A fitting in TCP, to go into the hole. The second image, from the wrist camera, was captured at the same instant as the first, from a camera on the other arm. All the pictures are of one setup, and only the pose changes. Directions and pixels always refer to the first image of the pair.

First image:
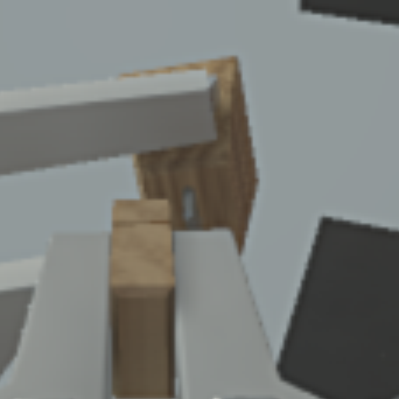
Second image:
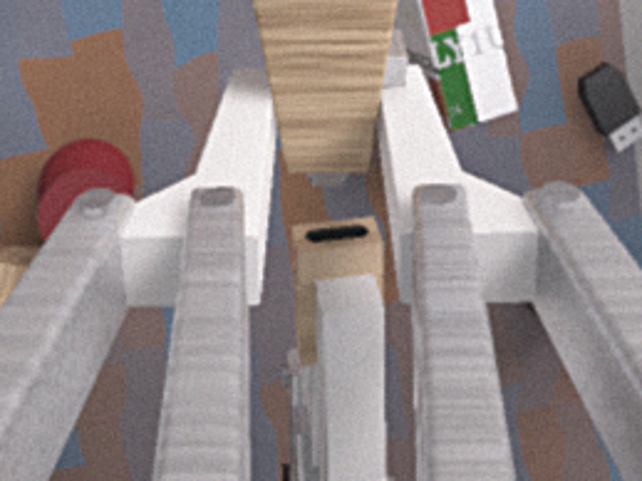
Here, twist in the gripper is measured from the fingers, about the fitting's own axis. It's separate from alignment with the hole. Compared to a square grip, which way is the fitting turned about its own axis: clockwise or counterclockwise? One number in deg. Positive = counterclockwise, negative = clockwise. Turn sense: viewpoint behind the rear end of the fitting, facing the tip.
0.0
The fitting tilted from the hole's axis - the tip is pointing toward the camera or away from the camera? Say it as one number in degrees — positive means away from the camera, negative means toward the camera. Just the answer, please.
0.3
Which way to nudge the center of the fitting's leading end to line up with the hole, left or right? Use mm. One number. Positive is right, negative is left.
-6.9
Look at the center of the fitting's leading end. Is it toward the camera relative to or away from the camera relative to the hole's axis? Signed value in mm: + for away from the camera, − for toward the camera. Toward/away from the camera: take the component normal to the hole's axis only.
0.7
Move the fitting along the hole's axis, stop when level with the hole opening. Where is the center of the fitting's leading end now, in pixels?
[195, 252]

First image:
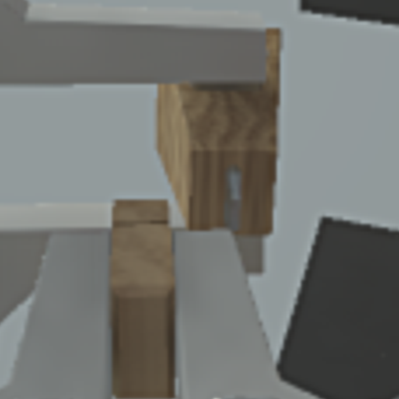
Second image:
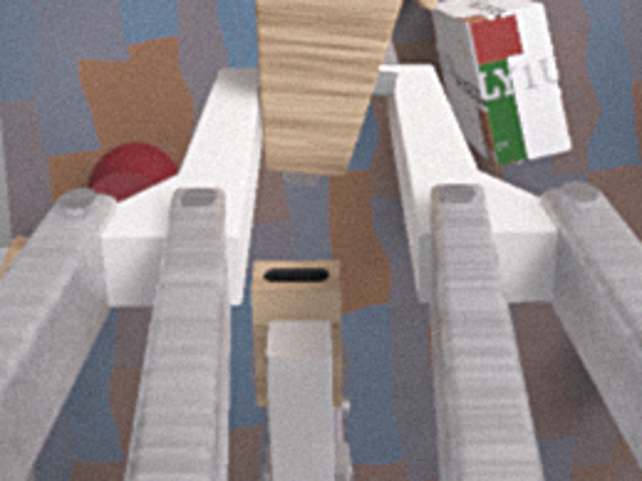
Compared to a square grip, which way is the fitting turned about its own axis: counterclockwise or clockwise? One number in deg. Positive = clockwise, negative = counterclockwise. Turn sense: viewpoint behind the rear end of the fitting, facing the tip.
-2.0
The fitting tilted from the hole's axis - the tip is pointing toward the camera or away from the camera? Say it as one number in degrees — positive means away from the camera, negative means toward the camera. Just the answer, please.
7.4
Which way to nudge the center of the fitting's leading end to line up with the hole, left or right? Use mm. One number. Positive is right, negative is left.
-12.8
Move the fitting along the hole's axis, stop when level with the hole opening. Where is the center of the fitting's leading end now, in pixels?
[241, 244]

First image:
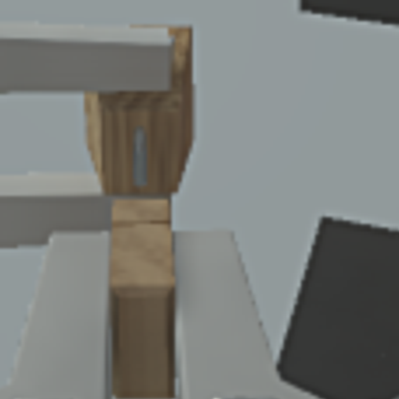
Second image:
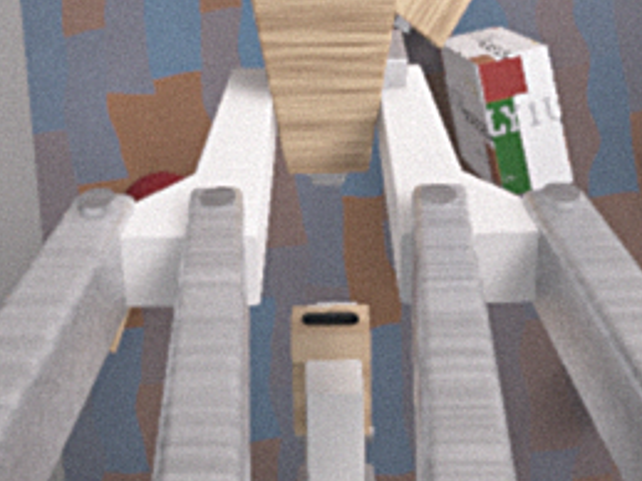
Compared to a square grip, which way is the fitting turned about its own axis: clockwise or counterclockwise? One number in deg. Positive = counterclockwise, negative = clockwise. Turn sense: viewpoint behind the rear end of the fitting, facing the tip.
0.0
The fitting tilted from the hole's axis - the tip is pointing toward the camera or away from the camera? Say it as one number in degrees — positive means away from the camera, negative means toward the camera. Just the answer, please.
0.0
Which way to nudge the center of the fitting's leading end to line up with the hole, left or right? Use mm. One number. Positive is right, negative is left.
0.0
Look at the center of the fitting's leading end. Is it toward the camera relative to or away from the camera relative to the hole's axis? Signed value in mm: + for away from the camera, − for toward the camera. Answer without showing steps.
0.0
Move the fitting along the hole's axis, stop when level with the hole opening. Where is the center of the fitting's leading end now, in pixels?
[141, 250]

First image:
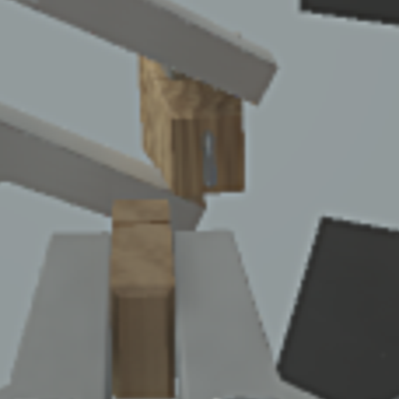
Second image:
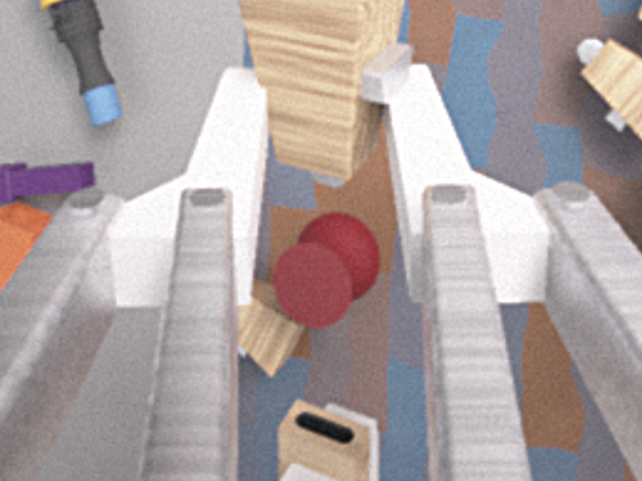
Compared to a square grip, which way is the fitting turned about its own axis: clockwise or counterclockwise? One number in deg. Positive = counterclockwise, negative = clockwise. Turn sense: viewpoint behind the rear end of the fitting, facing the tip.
-27.6
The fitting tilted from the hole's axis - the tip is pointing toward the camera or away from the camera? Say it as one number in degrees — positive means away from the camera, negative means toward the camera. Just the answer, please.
0.0
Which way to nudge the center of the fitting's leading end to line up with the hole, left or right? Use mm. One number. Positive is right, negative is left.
-11.1
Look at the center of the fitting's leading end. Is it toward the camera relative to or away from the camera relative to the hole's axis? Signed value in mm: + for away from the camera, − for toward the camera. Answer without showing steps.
5.8
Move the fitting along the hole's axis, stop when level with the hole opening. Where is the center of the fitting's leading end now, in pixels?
[231, 283]

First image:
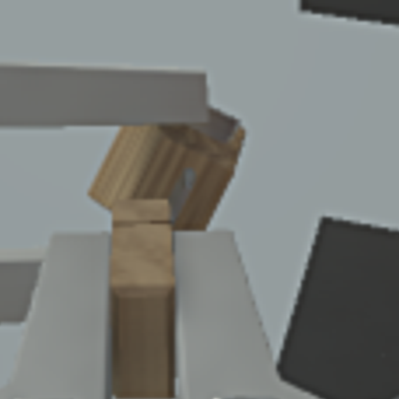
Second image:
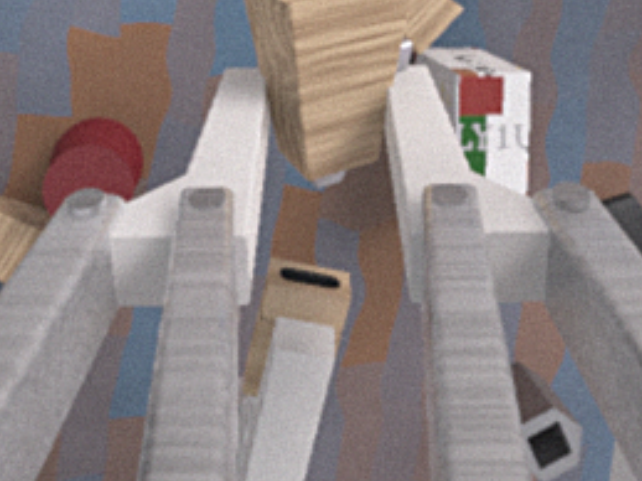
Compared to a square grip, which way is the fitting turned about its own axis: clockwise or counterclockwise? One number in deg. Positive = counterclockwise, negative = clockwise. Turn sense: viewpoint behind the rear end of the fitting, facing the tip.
28.1
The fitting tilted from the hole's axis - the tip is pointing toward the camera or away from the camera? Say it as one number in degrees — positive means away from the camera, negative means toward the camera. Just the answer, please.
-13.5
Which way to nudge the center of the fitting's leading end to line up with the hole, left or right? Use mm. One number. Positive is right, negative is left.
-5.5
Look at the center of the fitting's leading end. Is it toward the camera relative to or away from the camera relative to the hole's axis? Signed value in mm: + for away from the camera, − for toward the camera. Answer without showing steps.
0.4
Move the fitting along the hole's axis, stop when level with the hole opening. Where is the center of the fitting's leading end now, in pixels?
[184, 251]
